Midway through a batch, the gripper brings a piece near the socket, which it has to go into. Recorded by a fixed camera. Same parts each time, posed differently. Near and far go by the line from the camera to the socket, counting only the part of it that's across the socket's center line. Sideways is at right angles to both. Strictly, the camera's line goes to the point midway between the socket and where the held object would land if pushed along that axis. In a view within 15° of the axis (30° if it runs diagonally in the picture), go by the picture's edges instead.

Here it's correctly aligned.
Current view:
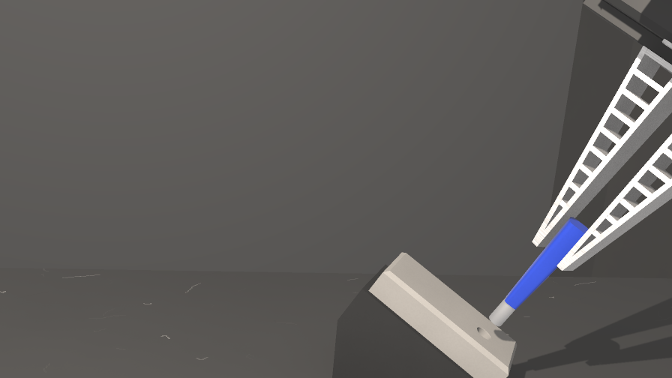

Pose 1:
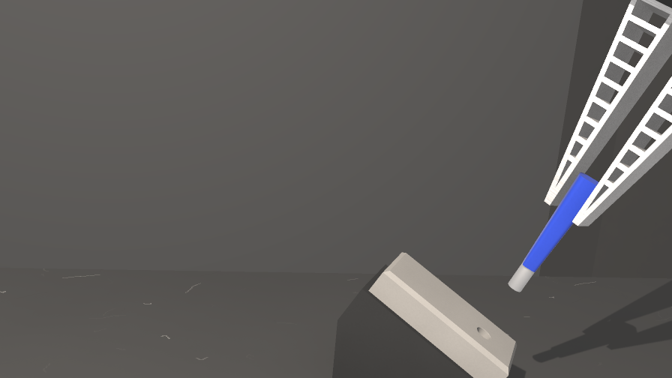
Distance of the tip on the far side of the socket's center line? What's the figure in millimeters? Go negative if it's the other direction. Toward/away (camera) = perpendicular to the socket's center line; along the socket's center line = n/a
0.6
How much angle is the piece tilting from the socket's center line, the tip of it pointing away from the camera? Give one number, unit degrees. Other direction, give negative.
-1
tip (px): (514, 287)

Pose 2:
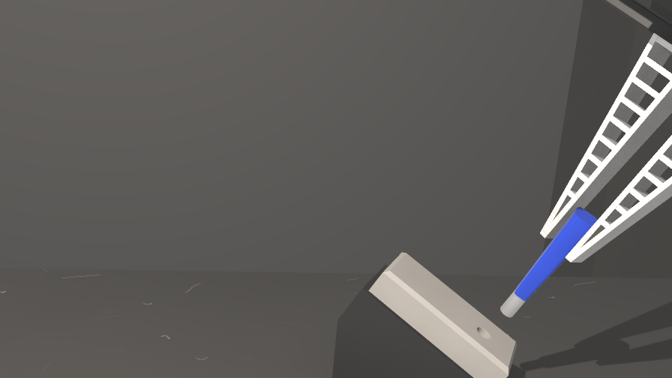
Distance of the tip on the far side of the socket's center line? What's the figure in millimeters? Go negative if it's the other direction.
2.2
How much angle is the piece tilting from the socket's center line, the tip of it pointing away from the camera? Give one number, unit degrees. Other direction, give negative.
7
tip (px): (506, 312)

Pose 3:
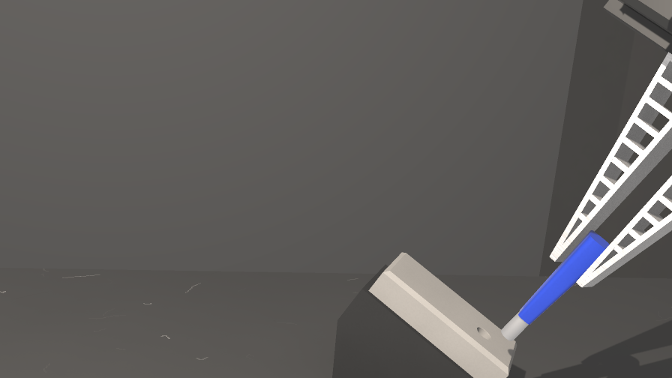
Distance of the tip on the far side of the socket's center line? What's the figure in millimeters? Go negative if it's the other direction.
-10.0
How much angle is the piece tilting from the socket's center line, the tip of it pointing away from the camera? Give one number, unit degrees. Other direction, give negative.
0
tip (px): (506, 335)

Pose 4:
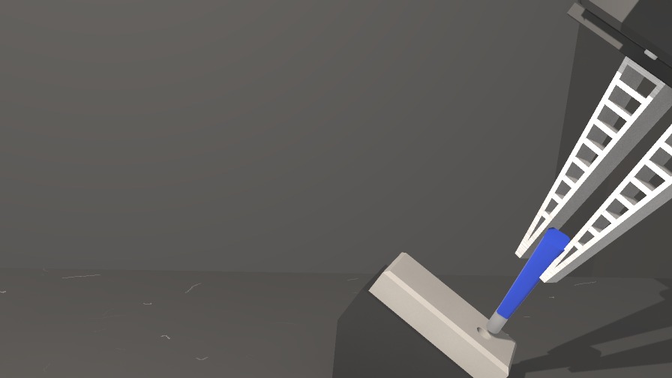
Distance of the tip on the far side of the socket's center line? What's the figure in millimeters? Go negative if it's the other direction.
4.4
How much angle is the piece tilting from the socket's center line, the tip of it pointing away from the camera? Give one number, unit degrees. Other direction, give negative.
16
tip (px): (492, 328)

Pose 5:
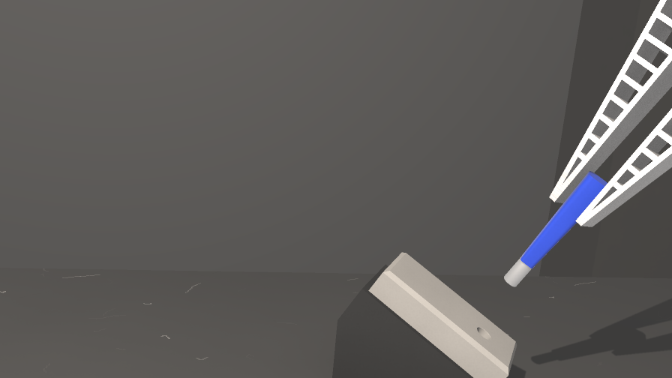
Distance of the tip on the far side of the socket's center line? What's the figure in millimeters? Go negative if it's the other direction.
-6.6
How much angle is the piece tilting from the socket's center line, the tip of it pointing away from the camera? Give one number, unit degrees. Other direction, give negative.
0
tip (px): (509, 281)

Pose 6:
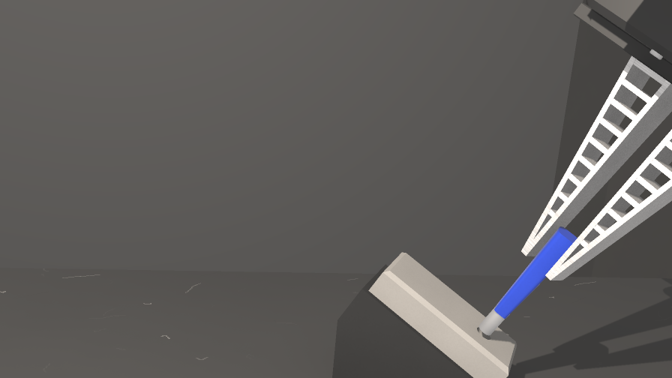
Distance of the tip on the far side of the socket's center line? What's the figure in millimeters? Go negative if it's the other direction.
-2.3
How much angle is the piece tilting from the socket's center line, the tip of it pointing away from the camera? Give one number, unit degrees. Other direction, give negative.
0
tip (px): (484, 330)

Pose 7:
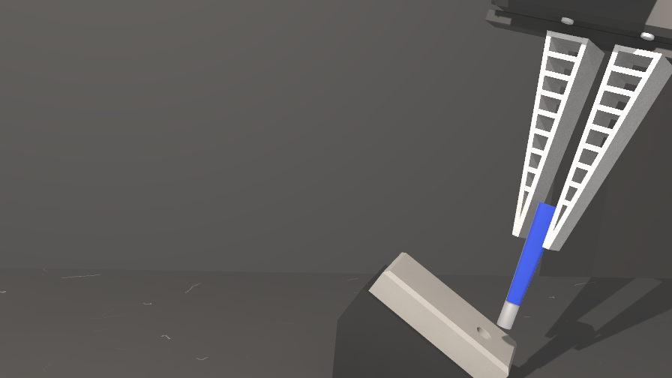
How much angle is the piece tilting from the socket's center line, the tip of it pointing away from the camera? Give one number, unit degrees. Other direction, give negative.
-9
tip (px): (503, 326)
